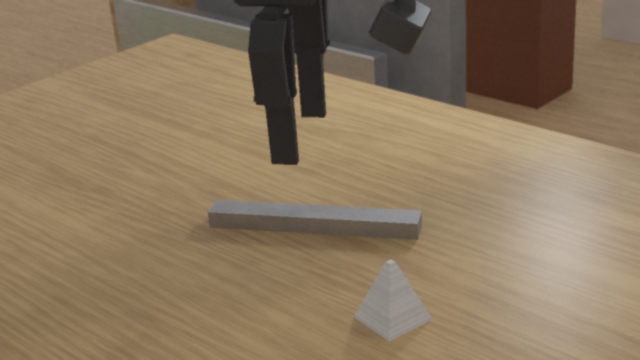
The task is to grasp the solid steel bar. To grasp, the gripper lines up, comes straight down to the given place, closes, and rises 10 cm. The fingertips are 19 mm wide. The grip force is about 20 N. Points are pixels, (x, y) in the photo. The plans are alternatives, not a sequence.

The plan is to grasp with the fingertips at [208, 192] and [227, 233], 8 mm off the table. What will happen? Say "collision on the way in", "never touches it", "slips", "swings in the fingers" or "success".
swings in the fingers

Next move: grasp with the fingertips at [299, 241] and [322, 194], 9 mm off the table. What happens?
It's held firmly, and lifts cleanly.

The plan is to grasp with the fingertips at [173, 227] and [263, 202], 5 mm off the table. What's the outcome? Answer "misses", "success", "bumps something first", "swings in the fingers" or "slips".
slips

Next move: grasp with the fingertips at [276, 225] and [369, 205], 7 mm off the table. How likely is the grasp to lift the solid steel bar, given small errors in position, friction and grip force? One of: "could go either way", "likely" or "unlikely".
unlikely

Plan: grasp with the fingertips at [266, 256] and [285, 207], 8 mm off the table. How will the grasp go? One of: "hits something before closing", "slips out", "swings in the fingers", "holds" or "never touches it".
holds

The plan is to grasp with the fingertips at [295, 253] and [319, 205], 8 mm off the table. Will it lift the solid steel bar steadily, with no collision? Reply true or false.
true

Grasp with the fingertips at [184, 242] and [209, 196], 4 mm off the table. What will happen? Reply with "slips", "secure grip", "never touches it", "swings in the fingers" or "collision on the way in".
never touches it

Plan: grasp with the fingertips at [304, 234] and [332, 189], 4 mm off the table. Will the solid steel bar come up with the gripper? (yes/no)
yes

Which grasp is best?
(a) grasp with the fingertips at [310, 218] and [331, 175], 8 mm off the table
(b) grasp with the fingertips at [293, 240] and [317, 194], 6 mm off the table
(b)

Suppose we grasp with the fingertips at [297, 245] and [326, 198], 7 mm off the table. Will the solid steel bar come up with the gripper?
Yes.
